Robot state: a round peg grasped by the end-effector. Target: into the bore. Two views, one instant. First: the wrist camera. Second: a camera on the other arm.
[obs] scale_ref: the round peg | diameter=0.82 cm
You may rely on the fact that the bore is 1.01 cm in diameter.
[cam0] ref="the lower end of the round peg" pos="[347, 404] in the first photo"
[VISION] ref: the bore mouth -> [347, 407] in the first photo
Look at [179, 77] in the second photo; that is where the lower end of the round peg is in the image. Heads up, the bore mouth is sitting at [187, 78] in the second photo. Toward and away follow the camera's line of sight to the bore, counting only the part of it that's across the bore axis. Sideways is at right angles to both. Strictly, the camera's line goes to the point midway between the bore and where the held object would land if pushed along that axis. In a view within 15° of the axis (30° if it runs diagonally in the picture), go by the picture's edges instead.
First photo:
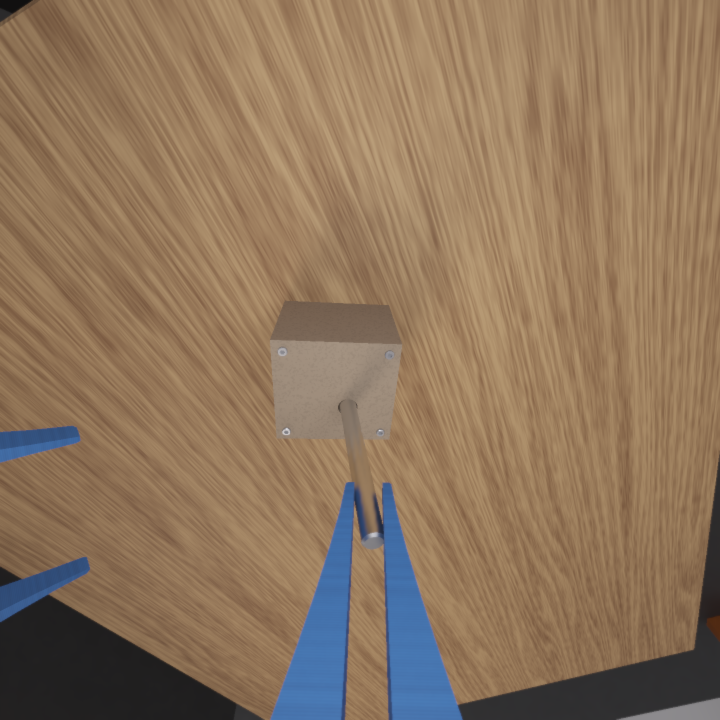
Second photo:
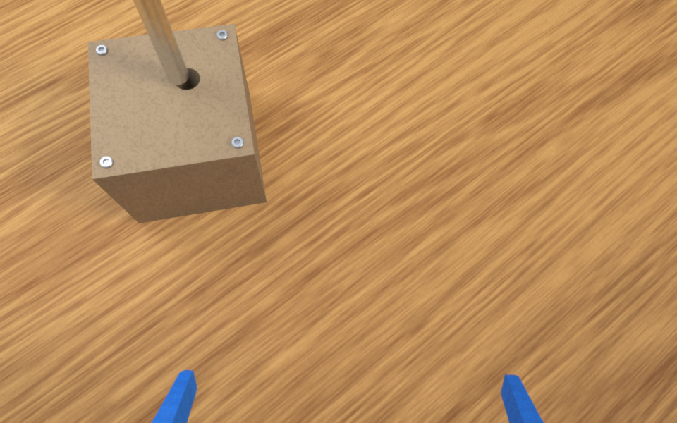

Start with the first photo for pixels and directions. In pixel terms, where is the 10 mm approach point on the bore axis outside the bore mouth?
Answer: [348, 419]

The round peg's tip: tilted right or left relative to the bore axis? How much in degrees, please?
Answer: Left, 5 degrees

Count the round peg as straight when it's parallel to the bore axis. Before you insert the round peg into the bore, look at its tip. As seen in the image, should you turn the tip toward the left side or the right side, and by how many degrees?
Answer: The right side, 5 degrees

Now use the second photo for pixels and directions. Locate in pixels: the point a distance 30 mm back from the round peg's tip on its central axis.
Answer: [154, 18]

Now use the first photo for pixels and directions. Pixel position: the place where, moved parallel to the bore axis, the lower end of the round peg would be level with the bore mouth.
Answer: [347, 403]

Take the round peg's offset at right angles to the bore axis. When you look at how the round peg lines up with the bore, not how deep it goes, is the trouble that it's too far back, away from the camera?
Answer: No

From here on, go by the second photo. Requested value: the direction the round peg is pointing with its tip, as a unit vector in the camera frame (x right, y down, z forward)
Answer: [-0.02, 0.43, 0.90]

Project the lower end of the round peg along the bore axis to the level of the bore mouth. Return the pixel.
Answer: [180, 80]

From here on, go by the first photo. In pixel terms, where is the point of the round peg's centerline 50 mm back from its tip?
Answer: [362, 481]
